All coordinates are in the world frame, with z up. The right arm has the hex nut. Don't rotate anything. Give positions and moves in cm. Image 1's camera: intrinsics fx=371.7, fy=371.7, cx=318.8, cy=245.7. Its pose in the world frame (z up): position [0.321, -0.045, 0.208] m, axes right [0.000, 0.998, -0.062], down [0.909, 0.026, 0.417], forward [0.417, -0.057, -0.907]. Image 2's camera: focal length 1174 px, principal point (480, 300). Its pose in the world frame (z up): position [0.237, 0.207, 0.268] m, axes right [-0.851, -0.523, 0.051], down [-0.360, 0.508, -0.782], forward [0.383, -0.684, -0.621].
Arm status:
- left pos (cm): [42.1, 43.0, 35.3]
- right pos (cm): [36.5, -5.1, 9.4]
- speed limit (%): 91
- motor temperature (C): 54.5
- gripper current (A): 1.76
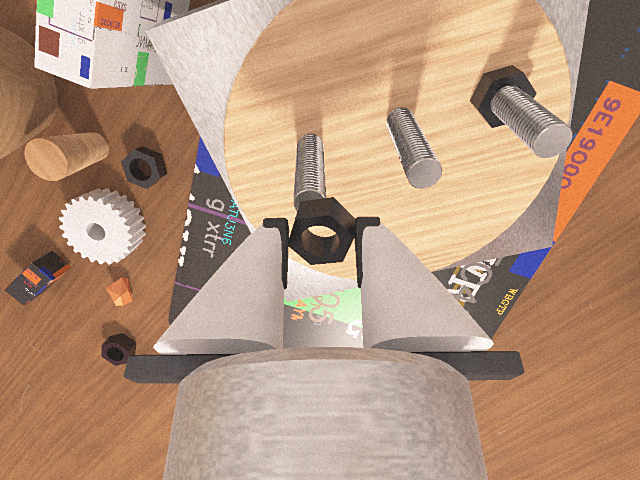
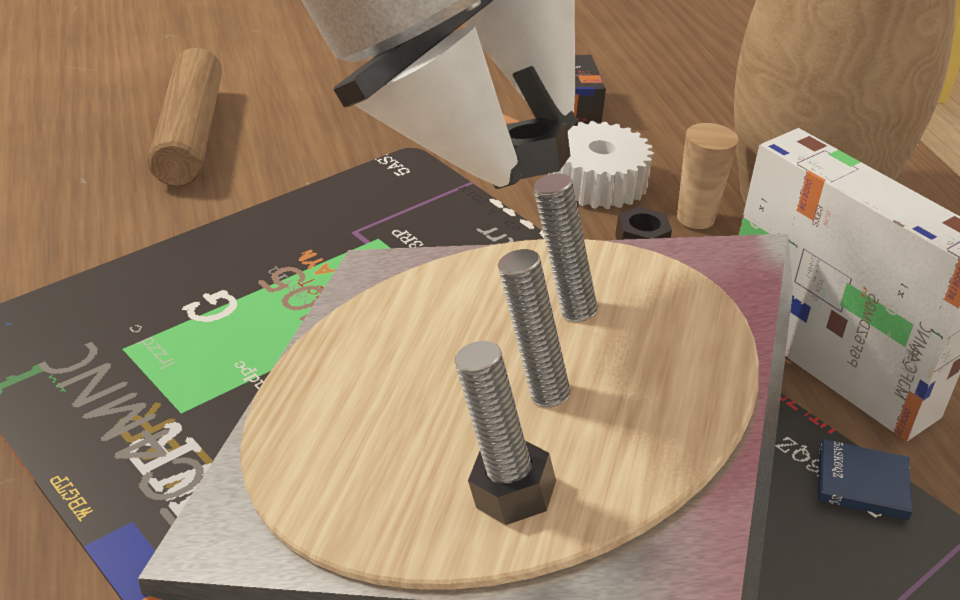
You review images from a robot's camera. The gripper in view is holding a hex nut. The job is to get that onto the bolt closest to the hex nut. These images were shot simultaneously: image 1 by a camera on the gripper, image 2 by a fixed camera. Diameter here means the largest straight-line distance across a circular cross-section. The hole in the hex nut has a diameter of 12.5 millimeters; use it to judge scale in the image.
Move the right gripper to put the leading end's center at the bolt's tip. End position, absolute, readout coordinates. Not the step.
[36.1, -5.6, 8.7]
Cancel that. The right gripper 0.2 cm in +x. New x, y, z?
[36.7, -5.1, 9.4]
